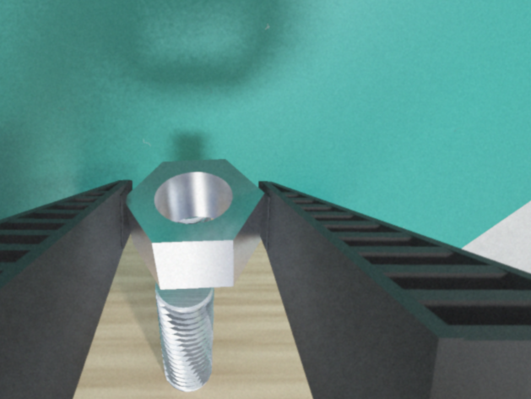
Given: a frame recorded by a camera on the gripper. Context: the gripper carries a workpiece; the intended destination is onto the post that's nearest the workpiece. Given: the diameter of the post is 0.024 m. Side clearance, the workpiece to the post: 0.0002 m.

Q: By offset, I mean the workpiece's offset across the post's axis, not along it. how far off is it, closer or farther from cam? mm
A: closer, 4.5 mm
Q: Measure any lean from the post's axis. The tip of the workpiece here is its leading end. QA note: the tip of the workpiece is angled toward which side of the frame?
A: Right
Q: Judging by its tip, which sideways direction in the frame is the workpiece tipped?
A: Right
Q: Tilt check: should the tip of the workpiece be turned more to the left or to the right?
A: left
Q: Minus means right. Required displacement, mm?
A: 5.3 mm
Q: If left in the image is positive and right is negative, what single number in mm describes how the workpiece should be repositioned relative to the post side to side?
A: +5.3 mm
